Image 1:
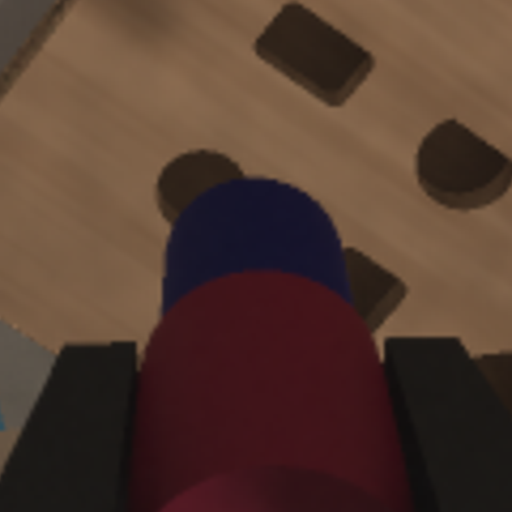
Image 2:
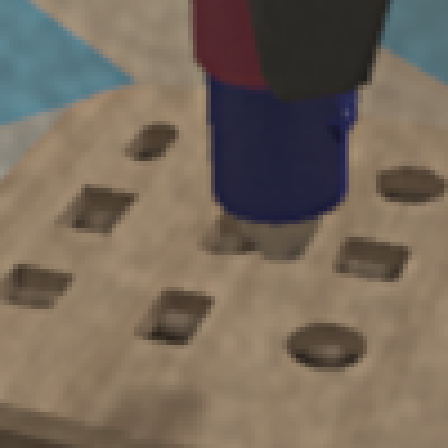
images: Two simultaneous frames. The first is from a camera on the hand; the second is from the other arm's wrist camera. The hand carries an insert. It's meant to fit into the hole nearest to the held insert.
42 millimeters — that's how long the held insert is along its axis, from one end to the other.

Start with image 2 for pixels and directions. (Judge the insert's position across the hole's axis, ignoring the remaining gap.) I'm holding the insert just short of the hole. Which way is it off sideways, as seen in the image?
Left.

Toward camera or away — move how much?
3 mm toward the camera.
